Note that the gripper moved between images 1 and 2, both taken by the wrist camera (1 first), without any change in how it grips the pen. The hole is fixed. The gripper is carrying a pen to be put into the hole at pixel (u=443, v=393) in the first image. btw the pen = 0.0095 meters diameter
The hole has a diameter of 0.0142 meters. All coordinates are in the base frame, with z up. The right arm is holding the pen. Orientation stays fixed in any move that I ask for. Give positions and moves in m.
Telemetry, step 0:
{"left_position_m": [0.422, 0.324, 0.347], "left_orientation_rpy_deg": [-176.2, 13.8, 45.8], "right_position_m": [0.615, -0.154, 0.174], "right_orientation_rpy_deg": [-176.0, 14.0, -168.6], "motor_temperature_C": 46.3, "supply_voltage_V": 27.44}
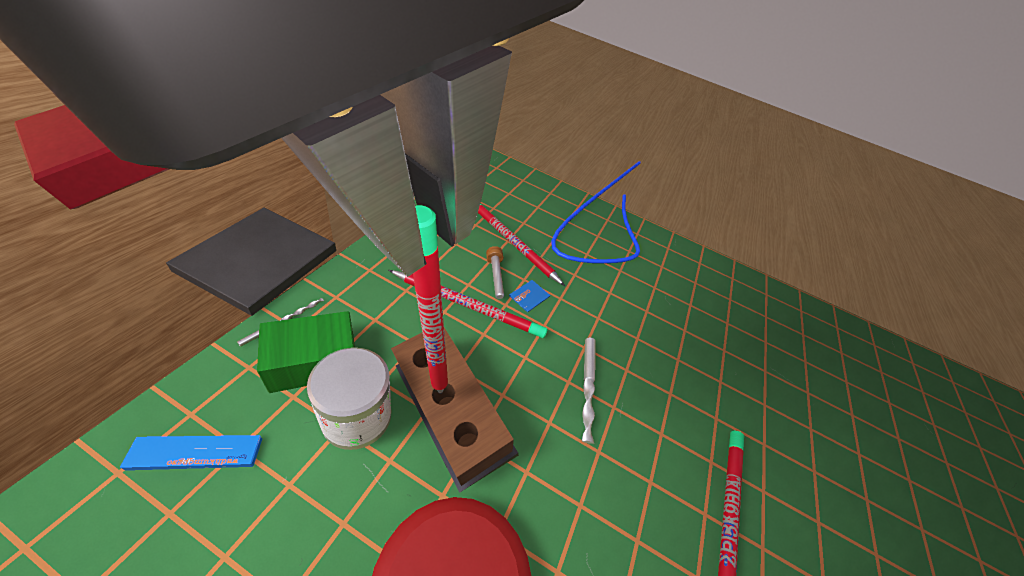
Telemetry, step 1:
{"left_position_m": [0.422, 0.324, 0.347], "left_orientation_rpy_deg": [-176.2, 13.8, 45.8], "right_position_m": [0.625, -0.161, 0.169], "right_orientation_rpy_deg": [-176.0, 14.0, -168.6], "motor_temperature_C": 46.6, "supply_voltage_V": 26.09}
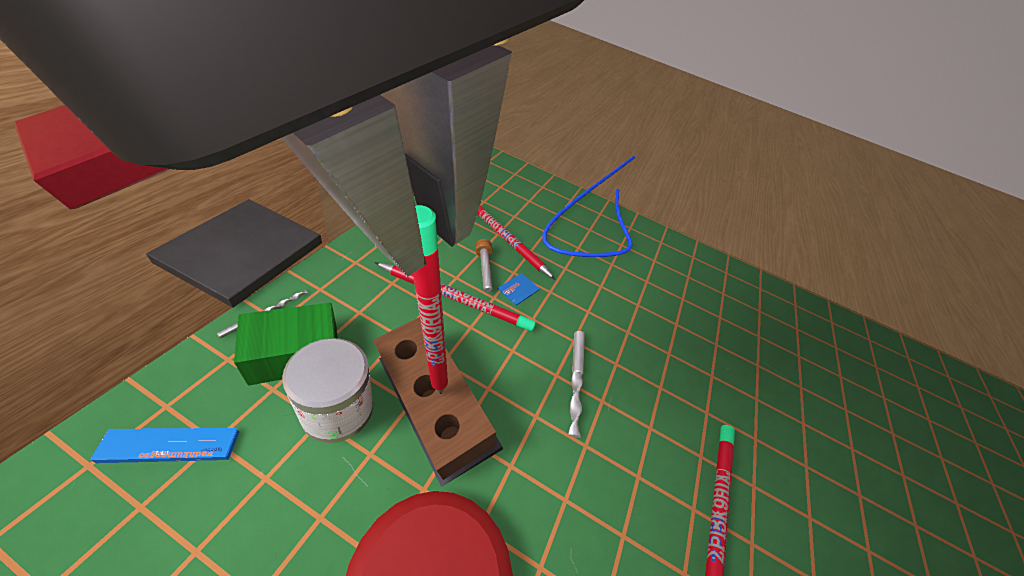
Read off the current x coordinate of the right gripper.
0.625
